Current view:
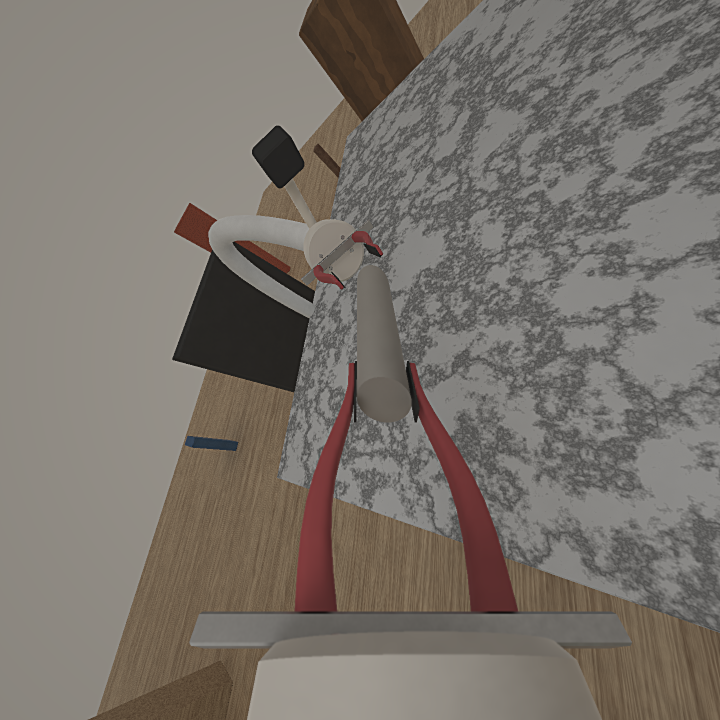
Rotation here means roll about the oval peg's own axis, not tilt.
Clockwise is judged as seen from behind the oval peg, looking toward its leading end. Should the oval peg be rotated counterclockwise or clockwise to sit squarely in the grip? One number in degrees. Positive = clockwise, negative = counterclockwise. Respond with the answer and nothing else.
+20
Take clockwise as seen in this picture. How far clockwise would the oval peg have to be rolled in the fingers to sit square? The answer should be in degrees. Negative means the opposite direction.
+20
